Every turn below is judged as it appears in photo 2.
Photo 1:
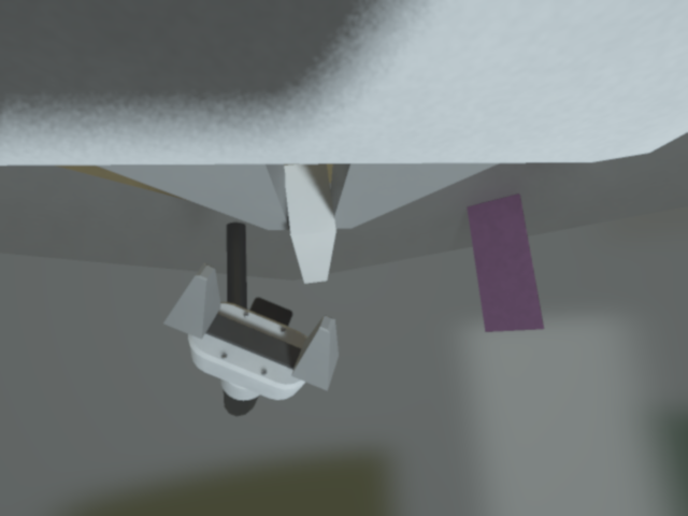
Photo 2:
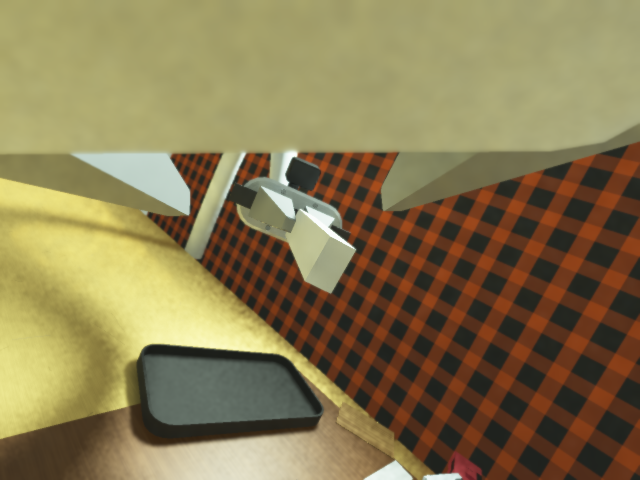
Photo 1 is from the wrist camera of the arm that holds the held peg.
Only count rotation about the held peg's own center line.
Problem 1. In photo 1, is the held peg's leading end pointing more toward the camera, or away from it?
away
